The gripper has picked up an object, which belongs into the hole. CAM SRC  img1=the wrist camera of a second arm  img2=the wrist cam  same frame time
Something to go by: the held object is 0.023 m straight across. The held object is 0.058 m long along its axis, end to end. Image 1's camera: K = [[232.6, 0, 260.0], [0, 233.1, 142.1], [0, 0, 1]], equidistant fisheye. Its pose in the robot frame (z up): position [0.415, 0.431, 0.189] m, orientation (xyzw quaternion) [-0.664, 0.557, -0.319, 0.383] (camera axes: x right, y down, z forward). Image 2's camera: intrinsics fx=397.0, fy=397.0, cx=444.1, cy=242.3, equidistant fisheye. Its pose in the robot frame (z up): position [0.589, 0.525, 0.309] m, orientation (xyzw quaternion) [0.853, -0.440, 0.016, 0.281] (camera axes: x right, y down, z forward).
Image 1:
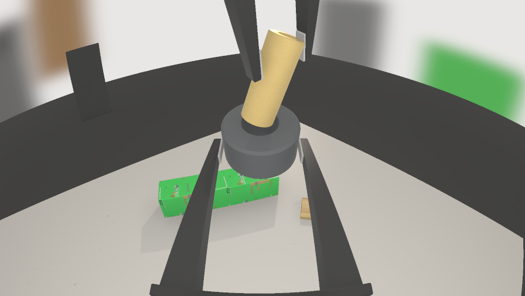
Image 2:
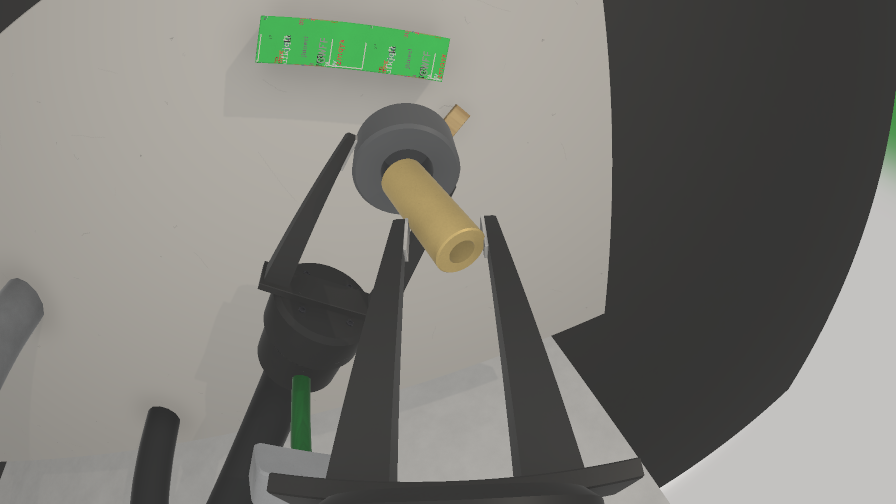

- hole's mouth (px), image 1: (260, 122)
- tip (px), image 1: (257, 117)
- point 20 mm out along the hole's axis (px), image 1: (259, 98)
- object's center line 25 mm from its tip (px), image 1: (269, 84)
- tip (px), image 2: (403, 179)
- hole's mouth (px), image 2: (407, 172)
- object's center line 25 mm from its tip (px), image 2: (425, 206)
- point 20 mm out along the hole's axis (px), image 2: (409, 195)
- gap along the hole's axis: 5.5 mm
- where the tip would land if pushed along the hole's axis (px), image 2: (402, 173)
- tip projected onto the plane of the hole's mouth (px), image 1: (257, 123)
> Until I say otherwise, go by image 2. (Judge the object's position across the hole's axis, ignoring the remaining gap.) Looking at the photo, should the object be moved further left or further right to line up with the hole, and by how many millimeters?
Further right, 2.4 mm
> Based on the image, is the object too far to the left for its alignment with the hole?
Yes
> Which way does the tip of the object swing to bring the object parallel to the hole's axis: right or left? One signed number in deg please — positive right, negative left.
+21
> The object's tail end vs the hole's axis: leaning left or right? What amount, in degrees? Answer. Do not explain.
21° right
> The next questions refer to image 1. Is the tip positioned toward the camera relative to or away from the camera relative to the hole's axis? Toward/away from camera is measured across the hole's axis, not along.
toward
